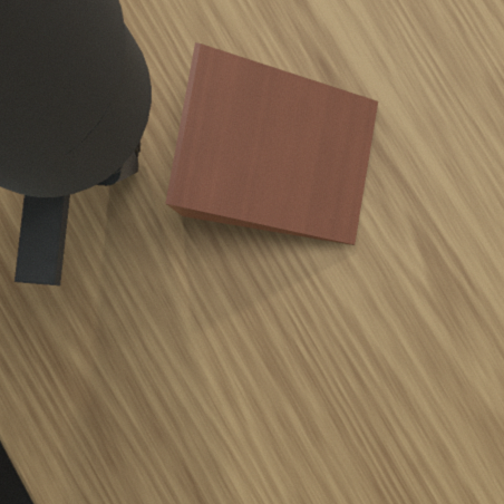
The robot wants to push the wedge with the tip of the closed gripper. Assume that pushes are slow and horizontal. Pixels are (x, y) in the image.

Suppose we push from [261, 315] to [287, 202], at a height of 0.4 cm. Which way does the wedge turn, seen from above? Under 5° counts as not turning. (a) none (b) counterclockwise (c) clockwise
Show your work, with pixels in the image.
In the image, it goes mostly up.
The center of mass is at [254, 148]. Projected to the push's height, it's at [255, 153].
The push's line passes right of the center of mass.
Pushing up, right of the center of mass, turns it counterclockwise.
Answer: b
